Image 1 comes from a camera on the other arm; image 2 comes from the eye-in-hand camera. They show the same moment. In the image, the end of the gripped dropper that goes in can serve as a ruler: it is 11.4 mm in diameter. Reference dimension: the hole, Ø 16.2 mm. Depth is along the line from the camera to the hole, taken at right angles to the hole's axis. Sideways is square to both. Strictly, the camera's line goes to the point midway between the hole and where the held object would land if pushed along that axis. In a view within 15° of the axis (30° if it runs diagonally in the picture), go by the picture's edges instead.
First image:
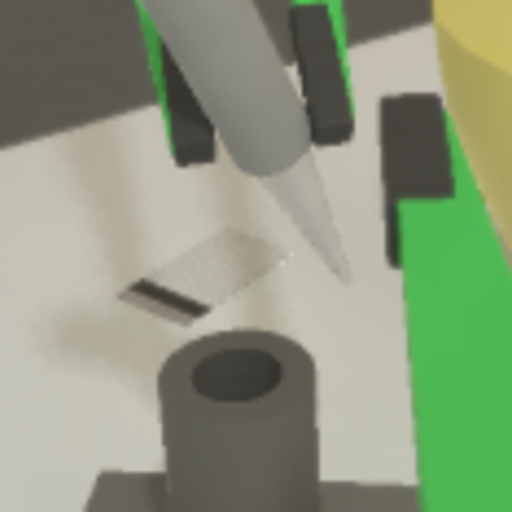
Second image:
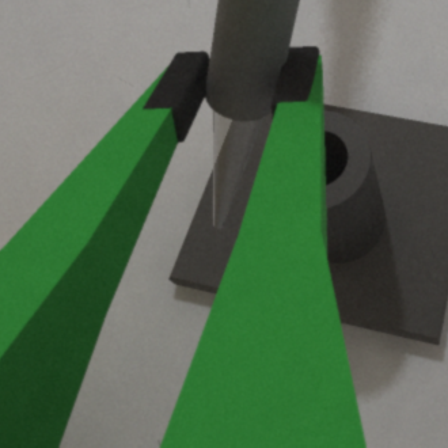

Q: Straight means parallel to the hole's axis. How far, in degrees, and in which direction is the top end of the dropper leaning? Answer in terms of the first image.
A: 17° to the left
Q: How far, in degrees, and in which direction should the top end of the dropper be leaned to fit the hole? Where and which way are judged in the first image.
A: 17° to the right
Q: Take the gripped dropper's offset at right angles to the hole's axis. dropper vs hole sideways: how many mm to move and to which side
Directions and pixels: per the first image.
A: 20.7 mm, left
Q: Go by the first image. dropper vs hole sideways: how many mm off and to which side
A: 20.7 mm, right
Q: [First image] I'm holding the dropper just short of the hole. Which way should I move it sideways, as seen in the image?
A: Left.
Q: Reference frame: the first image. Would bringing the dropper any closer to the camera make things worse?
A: No
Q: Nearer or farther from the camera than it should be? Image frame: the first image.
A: farther
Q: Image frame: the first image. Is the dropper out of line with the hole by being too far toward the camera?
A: No
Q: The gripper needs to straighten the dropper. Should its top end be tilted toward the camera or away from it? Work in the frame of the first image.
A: away
